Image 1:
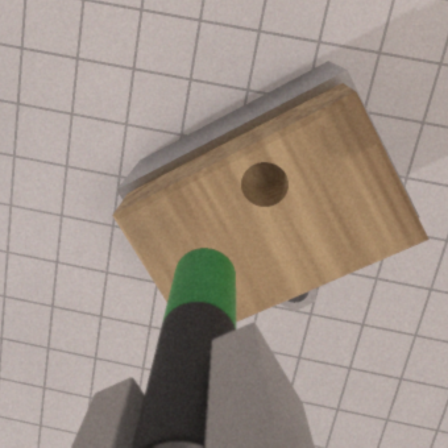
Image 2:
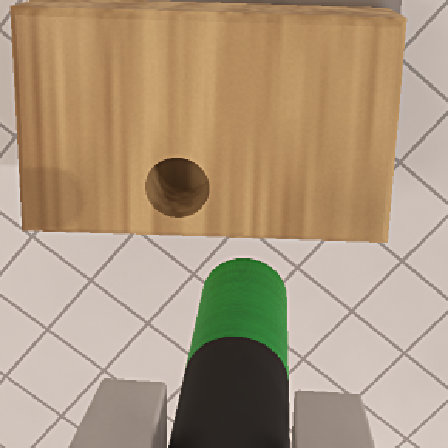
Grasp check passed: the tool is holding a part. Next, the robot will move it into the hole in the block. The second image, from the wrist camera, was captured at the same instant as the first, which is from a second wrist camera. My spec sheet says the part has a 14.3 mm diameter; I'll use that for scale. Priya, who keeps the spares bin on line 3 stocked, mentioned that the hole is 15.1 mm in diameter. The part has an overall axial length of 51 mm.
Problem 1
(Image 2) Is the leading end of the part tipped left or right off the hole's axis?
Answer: right
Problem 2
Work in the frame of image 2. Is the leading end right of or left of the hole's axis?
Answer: right
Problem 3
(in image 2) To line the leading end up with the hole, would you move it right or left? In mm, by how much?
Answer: 16.5 mm left
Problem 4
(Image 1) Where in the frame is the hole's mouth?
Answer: [264, 184]
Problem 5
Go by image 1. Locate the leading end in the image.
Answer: [205, 275]
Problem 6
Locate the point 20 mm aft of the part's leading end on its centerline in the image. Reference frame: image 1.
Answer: [198, 330]
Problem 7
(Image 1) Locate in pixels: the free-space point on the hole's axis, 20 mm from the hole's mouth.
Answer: [267, 209]
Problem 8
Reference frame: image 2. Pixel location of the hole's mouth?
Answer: [177, 187]
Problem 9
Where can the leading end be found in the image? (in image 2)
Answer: [244, 295]
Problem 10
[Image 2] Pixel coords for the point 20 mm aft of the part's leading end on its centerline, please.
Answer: [236, 375]
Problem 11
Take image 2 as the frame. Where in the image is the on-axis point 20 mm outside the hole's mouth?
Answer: [165, 226]
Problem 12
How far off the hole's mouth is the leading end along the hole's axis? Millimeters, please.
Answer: 42.6 mm
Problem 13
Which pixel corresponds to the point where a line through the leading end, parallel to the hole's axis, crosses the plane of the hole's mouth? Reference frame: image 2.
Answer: [247, 194]
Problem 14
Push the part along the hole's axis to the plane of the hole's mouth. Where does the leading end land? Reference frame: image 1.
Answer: [217, 204]
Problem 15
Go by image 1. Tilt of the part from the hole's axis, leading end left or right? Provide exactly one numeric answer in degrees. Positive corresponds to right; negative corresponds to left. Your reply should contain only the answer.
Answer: -2
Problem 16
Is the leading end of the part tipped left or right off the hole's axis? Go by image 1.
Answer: left
